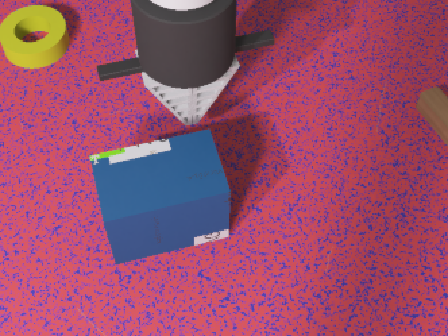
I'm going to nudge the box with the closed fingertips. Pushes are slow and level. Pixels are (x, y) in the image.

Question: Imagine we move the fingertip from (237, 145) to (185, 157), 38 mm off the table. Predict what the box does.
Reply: It slides, and turns counterclockwise by about 15° (seen from above).
